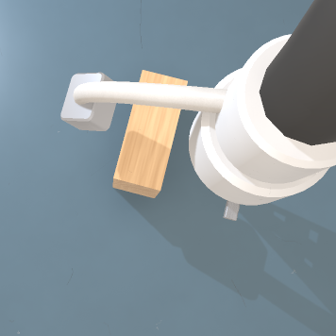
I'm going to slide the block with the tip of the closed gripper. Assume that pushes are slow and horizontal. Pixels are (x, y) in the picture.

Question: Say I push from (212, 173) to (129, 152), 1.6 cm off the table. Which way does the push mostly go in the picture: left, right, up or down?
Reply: left

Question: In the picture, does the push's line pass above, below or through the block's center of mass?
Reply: Below it

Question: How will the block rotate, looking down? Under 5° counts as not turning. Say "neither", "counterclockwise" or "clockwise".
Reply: clockwise
